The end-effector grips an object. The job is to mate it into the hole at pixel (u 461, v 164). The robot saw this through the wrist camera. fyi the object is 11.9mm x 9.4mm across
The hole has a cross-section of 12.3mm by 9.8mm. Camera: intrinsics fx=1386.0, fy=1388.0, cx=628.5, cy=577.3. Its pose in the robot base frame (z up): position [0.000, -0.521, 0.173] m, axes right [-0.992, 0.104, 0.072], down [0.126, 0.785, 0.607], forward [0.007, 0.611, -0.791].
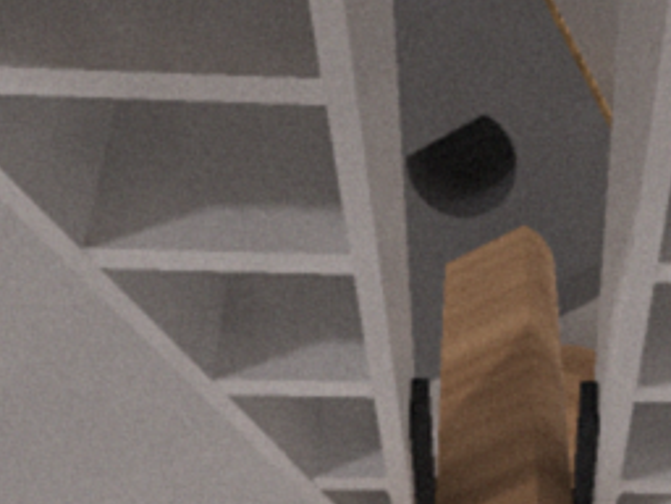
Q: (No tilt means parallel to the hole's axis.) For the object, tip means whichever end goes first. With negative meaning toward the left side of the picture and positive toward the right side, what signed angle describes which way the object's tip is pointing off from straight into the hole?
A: -4°

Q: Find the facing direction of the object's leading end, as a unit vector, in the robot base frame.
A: [0.00, -0.05, -1.00]

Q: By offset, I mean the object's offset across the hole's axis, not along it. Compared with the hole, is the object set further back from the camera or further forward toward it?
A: Further back

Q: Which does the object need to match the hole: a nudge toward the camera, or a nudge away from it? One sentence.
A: It needs a nudge toward the camera.

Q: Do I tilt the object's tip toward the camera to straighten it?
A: No.

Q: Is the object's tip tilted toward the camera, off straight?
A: Yes.

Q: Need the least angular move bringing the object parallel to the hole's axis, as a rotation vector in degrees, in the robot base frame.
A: [7, 2, 0]

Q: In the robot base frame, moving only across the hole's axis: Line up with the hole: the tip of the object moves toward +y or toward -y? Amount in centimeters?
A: -y, 0.92 cm

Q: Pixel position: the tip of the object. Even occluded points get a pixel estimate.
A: [500, 270]

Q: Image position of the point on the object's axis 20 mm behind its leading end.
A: [501, 367]

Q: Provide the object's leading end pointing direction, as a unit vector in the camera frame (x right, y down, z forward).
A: [-0.08, -0.65, 0.76]

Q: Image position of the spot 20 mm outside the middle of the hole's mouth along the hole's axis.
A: [448, 224]

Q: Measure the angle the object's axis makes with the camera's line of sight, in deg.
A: 28°

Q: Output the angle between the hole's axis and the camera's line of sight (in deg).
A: 17°

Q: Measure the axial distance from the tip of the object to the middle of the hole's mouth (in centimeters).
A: 0.92 cm

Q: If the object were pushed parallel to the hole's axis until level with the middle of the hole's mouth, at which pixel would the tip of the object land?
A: [503, 240]
